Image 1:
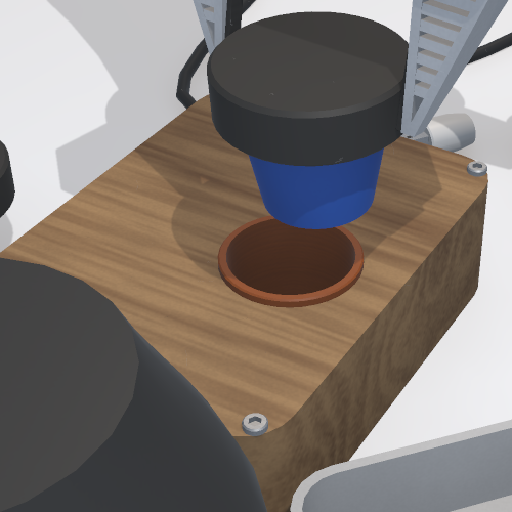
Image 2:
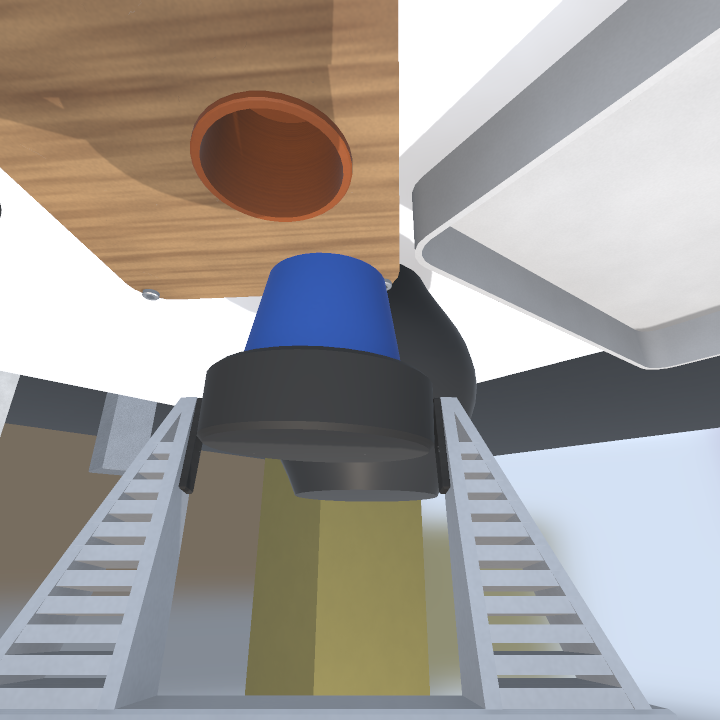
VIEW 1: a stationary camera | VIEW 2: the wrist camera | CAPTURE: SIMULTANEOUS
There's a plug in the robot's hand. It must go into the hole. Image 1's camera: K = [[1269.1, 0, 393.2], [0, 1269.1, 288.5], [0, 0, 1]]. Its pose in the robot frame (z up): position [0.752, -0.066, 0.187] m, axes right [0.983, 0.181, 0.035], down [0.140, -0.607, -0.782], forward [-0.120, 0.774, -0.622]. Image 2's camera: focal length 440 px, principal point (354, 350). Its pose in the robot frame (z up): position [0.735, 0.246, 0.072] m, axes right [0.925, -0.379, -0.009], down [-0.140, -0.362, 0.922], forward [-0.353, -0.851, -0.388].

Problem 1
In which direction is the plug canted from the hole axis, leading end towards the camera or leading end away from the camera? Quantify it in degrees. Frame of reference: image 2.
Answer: 2° towards
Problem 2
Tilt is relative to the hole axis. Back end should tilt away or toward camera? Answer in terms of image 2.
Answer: toward
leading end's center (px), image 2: (327, 285)
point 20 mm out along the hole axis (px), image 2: (265, 242)
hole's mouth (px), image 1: (291, 254)
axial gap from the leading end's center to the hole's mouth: 0.0266 m
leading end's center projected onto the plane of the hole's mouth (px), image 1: (318, 286)
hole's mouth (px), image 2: (273, 171)
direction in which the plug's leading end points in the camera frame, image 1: [0.01, 0.77, 0.64]
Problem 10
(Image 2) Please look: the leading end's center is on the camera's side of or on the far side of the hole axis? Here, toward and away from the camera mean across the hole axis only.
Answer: far side
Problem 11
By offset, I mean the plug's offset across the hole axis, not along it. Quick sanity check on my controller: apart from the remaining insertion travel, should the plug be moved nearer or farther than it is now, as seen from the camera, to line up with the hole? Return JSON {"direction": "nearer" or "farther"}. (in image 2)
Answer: {"direction": "nearer"}
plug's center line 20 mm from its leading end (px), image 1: (314, 121)
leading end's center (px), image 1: (318, 195)
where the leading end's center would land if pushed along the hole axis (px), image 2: (331, 191)
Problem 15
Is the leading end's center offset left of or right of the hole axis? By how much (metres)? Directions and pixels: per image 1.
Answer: 0.0068 m right
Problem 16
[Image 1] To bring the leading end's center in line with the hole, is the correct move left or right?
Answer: left
